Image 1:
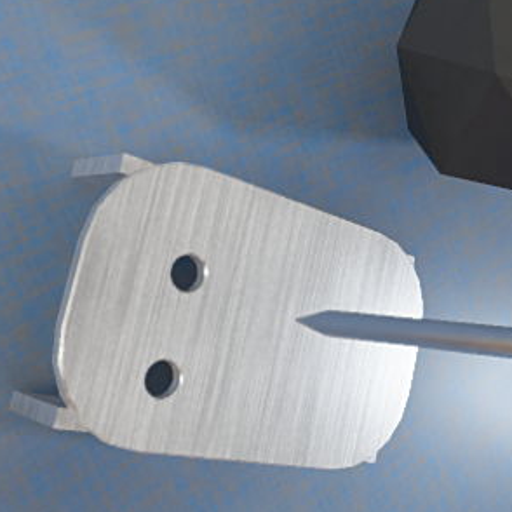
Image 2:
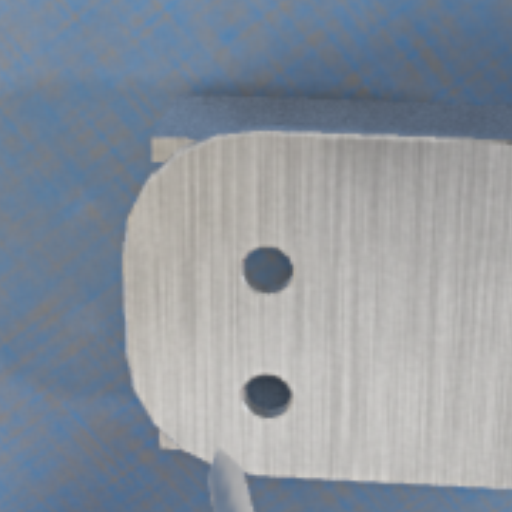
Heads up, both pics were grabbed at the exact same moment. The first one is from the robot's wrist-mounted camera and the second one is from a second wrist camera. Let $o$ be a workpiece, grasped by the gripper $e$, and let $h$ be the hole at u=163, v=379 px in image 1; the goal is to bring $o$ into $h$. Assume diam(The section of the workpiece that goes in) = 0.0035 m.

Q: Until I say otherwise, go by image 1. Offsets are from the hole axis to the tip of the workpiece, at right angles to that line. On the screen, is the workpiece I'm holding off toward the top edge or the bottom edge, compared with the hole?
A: top

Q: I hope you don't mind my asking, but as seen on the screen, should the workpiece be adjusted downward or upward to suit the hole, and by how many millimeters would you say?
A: Downward, 11.6 mm

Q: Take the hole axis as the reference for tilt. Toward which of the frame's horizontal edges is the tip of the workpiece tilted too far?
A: Toward the bottom edge

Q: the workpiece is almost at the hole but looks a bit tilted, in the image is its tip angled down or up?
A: its tip is angled down.

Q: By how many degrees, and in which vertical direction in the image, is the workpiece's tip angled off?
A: 2° down

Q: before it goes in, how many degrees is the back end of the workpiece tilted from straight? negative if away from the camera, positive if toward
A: -14°

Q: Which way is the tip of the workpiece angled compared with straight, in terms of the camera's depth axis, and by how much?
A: Toward the camera, 14°
